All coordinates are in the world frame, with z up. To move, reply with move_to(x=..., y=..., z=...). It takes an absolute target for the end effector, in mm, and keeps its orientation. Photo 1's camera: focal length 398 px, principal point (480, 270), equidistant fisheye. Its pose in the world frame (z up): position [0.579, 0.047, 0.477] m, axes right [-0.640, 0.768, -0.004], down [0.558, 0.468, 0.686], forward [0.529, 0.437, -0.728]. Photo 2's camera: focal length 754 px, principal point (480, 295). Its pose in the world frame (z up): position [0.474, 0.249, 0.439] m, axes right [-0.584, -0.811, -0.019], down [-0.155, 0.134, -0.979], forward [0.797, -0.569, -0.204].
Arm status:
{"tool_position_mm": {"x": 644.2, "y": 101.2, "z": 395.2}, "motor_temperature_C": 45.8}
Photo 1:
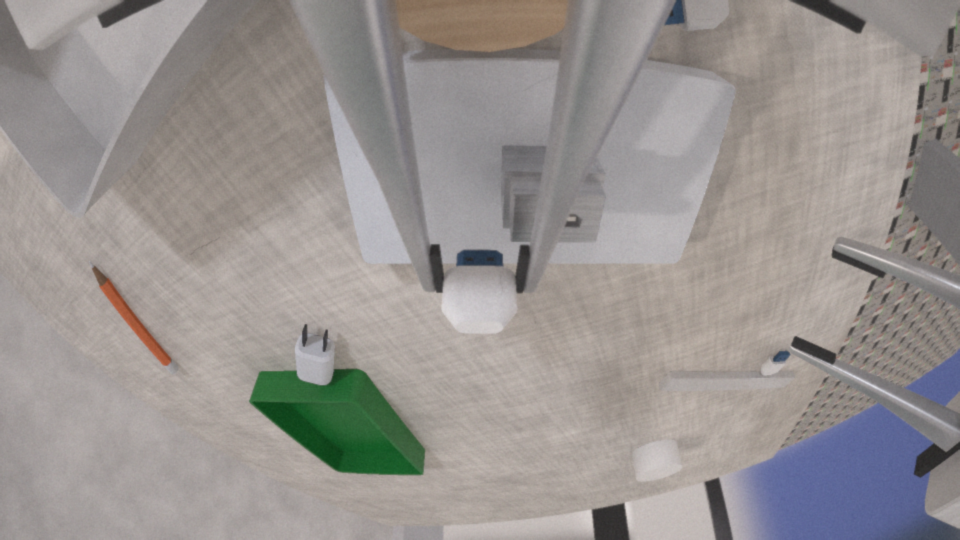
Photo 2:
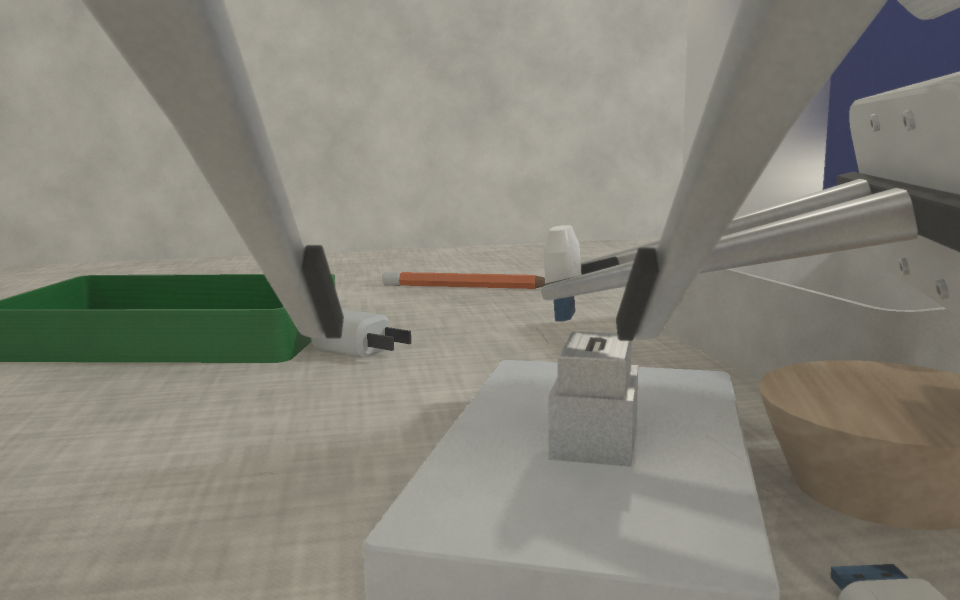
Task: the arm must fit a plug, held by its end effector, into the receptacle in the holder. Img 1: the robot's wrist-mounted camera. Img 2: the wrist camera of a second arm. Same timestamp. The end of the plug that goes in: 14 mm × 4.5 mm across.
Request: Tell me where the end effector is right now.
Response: {"x": 644.2, "y": 101.2, "z": 395.2}

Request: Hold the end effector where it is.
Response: move_to(x=644.2, y=101.2, z=395.2)
